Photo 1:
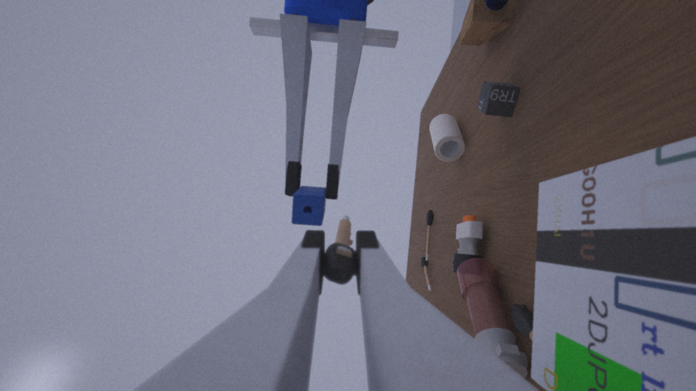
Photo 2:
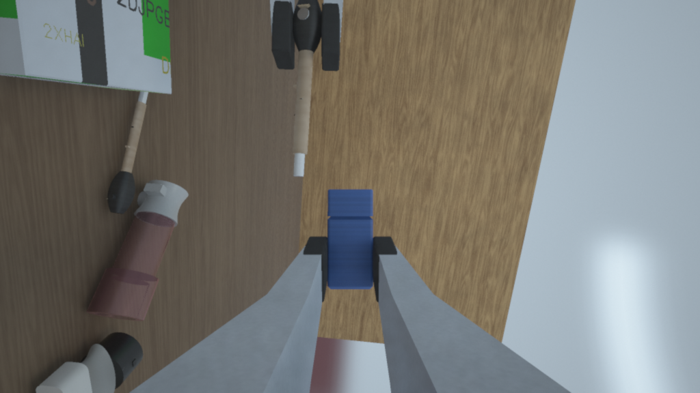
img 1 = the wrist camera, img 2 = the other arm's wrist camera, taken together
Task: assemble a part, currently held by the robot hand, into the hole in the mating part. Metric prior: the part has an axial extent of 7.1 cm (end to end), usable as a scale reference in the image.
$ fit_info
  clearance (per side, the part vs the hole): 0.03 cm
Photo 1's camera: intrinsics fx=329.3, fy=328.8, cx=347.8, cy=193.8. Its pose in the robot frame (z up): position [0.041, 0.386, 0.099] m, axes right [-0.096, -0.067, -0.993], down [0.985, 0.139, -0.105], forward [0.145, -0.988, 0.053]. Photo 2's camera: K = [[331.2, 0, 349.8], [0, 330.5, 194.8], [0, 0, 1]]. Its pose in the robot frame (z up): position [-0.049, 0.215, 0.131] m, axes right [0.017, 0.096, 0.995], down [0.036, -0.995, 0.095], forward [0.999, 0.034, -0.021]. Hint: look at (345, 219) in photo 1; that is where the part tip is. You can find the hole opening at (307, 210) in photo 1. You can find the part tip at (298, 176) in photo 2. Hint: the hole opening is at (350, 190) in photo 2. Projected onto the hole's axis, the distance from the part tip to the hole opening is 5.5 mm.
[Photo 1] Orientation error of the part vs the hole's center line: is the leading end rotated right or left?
Right
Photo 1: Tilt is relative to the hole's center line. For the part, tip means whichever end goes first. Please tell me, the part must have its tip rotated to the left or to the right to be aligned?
To the left.
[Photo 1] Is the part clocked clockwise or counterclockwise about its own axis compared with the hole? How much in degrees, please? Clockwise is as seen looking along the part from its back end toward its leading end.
Hard to tell from this view: somewhere between 33° clockwise and 1° clockwise. A closer look or another angle would help.
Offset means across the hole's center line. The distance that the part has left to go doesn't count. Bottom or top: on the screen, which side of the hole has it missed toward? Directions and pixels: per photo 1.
bottom
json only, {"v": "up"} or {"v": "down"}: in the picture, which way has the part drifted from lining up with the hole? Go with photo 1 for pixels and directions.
{"v": "down"}
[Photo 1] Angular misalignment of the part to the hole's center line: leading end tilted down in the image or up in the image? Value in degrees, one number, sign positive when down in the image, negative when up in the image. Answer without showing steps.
-1
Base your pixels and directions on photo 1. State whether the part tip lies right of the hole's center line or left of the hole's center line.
Right
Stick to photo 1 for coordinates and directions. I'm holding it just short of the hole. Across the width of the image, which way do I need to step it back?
To the left.
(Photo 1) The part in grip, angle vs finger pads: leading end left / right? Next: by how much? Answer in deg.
3° right
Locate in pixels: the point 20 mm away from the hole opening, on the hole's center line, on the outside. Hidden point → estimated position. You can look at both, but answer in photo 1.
(303, 218)
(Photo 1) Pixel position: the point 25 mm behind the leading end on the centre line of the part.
(343, 232)
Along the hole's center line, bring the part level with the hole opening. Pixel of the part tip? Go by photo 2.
(298, 190)
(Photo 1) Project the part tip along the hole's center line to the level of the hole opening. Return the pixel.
(345, 216)
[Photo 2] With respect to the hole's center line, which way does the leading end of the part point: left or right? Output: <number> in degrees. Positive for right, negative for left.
-3
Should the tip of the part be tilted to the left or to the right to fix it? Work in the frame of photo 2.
The tip should be tilted to the right.
